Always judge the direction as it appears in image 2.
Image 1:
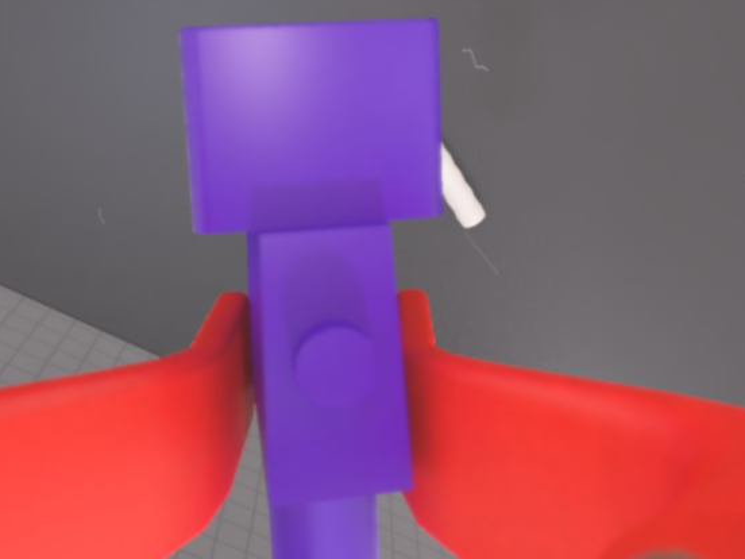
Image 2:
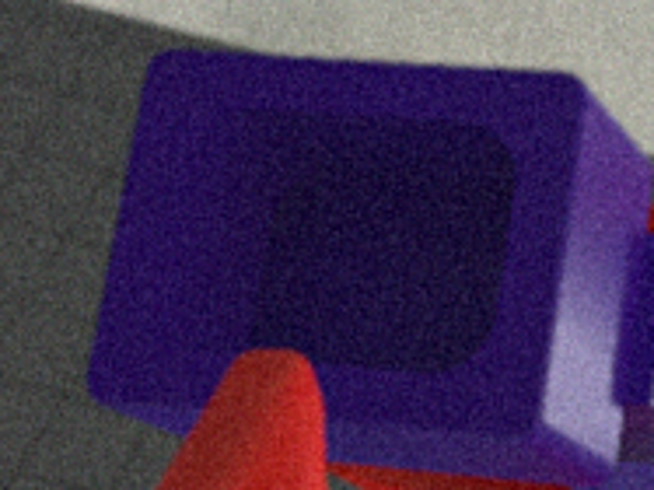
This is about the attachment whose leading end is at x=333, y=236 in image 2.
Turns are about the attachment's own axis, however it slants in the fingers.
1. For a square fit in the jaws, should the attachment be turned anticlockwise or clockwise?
Clockwise
